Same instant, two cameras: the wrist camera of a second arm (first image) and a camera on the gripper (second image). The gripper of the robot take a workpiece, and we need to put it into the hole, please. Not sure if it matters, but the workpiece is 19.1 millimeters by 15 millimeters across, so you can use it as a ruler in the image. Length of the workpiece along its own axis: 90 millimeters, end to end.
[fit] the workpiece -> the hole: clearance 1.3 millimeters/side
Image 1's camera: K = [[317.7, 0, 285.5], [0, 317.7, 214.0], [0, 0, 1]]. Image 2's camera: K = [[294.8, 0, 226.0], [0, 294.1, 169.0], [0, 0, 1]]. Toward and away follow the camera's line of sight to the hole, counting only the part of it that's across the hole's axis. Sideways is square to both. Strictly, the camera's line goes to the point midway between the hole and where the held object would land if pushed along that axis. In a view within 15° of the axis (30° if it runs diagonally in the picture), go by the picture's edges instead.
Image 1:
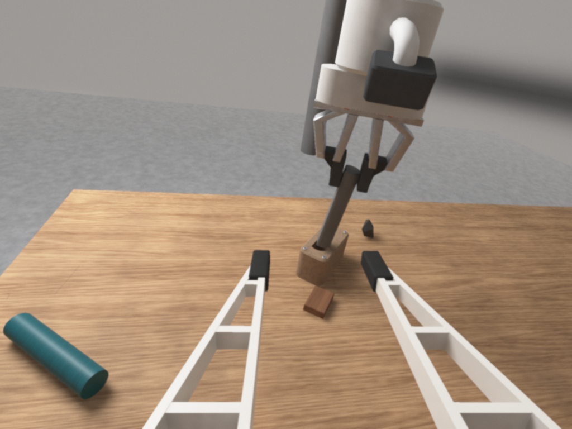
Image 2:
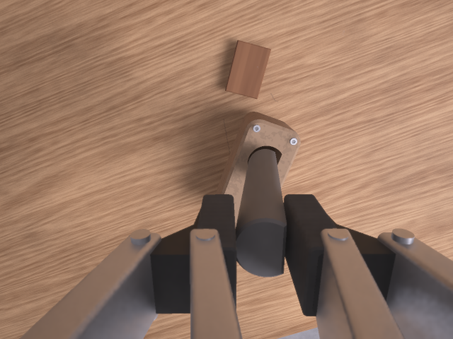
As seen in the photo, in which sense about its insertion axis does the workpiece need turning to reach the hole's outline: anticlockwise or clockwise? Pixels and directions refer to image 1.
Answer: clockwise

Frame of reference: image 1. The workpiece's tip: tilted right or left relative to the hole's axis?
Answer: Left

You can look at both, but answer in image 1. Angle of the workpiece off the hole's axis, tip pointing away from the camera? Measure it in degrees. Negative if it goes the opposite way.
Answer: 2

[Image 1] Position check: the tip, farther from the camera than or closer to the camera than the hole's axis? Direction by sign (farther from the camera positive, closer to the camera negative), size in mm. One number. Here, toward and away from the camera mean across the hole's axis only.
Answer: 0
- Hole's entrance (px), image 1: (320, 244)
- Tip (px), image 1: (321, 242)
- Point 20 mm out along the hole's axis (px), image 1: (323, 229)
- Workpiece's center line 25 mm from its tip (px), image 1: (329, 224)
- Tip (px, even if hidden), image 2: (264, 164)
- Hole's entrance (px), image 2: (265, 163)
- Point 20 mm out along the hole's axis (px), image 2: (270, 175)
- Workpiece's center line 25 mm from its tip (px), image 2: (265, 178)
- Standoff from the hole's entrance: 4 mm
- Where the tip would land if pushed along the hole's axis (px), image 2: (264, 163)
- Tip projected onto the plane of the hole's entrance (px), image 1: (321, 245)
